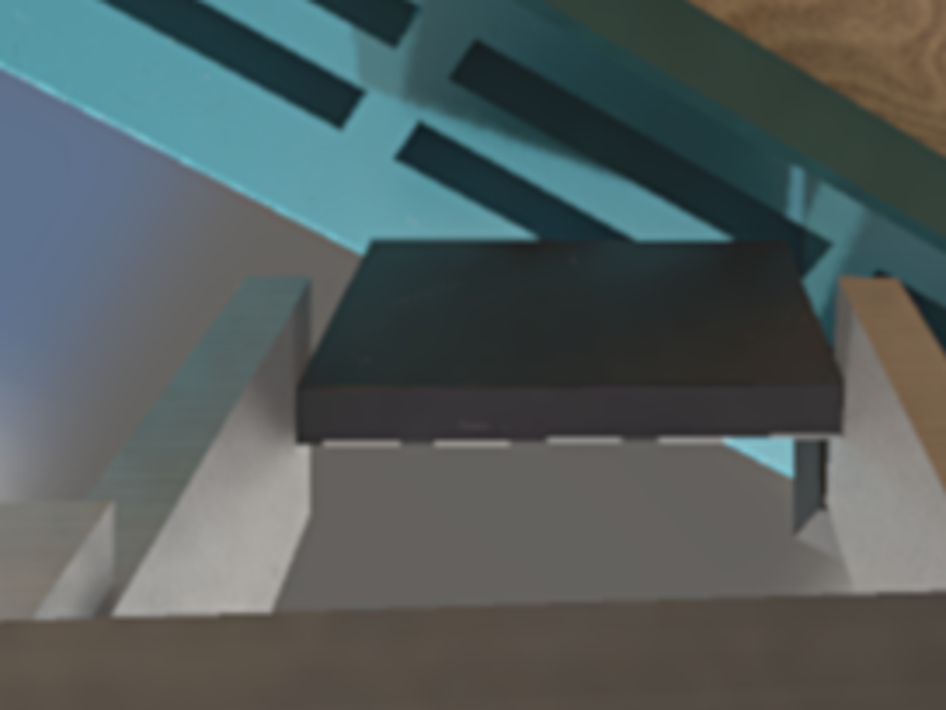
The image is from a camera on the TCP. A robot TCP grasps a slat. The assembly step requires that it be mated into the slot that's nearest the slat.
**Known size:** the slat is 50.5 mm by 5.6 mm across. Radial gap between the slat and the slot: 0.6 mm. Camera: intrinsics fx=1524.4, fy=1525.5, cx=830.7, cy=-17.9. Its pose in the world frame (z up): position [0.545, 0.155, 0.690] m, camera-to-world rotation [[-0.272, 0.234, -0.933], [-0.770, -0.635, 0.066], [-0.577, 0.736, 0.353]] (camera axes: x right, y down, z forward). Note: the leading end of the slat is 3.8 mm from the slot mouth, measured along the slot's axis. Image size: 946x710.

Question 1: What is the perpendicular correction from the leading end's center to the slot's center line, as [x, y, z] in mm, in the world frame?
[0.0, 0.0, -0.6]
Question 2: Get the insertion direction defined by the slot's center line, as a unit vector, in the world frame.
[-0.94, 0.35, 0.00]
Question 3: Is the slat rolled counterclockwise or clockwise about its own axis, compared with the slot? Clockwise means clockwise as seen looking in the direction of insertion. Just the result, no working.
Counterclockwise
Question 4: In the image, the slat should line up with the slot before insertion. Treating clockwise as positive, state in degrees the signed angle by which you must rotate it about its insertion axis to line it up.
+31°
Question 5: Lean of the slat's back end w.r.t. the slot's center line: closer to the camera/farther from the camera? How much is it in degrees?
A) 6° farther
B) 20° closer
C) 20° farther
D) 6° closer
B
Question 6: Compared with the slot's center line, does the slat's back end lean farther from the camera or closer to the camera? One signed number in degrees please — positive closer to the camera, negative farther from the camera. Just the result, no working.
20
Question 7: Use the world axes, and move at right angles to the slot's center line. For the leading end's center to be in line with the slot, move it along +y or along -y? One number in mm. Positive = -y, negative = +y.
0.0
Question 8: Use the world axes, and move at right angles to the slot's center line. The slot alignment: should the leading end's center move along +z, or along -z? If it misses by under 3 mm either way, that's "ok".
ok
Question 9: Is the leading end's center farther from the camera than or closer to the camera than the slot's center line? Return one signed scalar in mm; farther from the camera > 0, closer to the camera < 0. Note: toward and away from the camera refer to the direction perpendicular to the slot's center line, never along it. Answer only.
0.6
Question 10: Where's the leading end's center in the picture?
[582, 260]
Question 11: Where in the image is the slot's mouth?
[588, 239]
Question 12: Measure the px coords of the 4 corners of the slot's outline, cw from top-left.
[419, 119], [774, 315], [744, 349], [392, 159]
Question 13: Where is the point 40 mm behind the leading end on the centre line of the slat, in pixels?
[578, 384]
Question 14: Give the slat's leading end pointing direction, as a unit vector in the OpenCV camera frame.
[-0.15, -0.12, 0.98]
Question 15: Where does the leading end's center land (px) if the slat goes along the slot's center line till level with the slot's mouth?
[586, 242]
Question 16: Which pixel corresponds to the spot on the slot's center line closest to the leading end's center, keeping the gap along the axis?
[584, 257]
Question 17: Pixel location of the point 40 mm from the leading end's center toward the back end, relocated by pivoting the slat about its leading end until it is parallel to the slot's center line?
[529, 502]
